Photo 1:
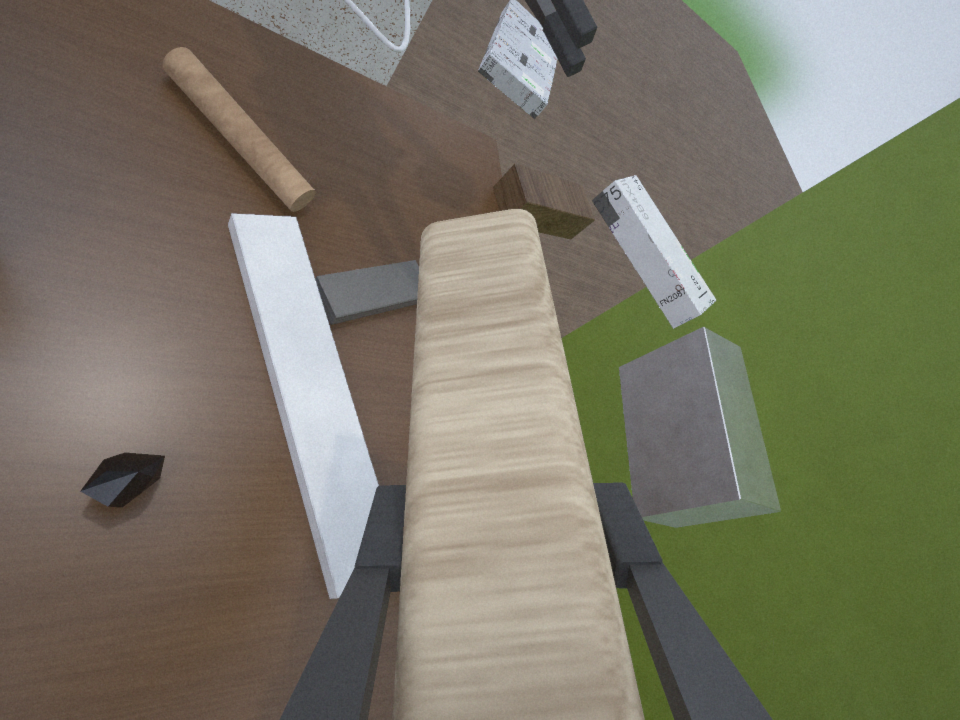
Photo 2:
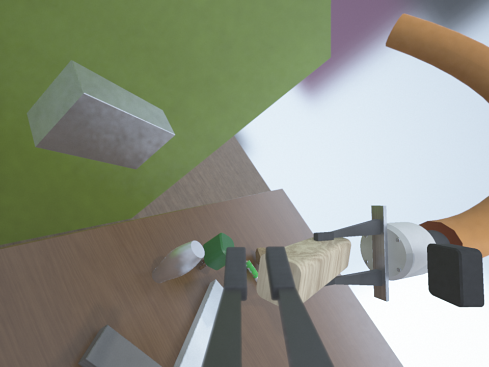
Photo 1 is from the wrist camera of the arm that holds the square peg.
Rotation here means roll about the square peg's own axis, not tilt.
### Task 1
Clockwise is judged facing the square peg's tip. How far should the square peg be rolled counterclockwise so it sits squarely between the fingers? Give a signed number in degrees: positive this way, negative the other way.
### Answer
9.8

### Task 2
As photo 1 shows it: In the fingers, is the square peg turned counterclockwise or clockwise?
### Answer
counterclockwise
